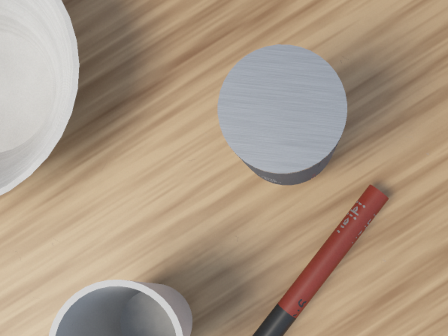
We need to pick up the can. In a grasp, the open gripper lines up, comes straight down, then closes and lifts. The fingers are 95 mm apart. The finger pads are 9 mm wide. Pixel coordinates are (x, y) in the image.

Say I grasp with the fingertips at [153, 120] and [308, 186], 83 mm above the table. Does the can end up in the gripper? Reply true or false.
false
